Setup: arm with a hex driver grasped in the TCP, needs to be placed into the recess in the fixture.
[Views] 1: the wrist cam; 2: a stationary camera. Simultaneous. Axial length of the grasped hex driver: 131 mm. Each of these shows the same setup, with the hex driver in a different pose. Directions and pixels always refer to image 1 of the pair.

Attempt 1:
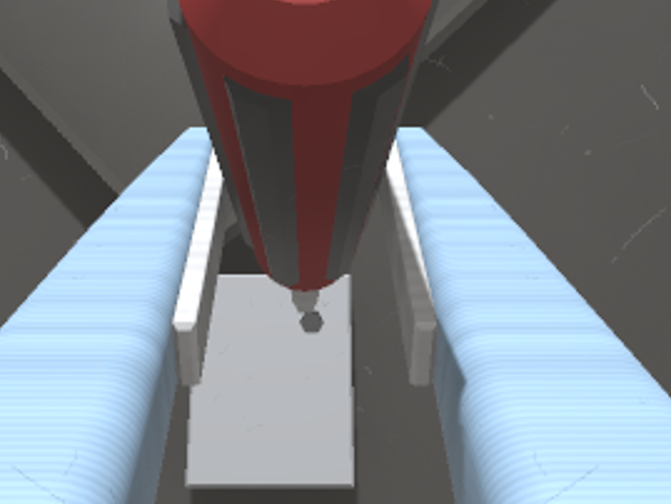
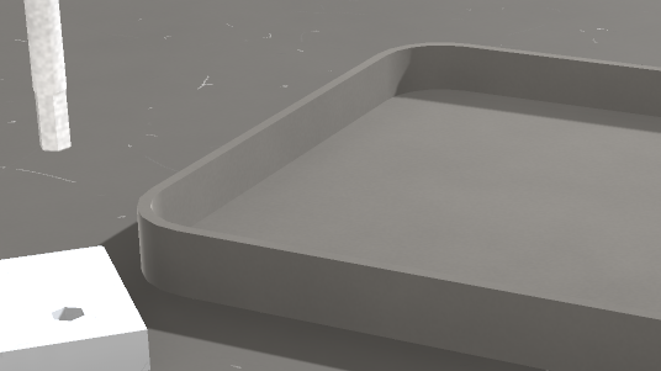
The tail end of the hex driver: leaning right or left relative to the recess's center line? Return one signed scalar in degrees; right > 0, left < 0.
0

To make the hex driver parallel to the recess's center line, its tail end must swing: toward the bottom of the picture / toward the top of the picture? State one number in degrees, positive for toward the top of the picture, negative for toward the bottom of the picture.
0

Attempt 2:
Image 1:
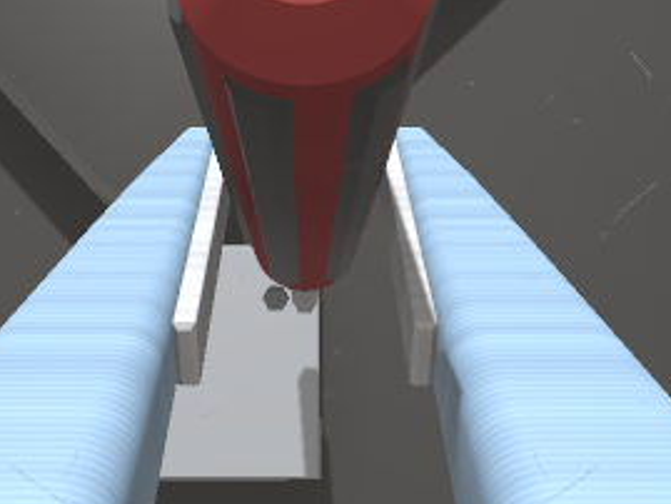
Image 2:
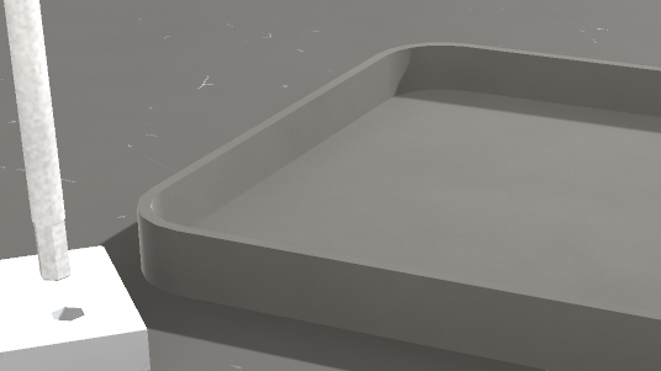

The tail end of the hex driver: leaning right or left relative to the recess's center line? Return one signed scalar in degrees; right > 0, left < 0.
-2

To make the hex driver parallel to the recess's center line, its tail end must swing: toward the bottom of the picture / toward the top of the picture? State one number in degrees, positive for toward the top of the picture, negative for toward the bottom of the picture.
1

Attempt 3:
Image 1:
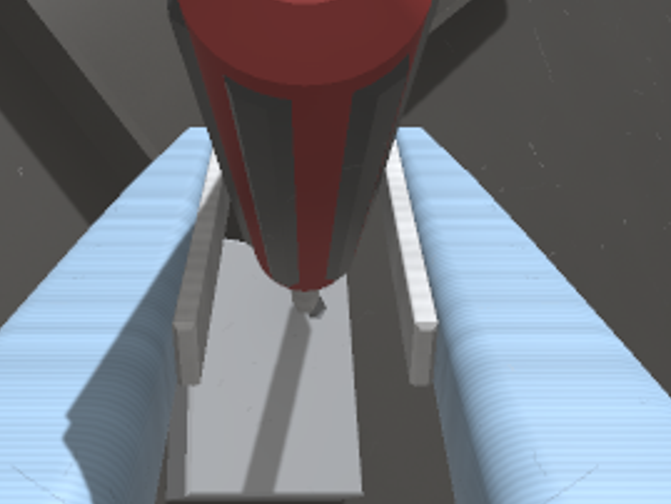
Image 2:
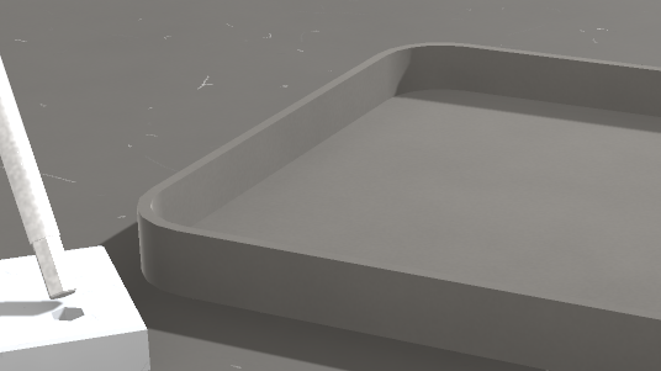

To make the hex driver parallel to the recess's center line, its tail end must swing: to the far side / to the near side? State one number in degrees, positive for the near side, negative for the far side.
-34
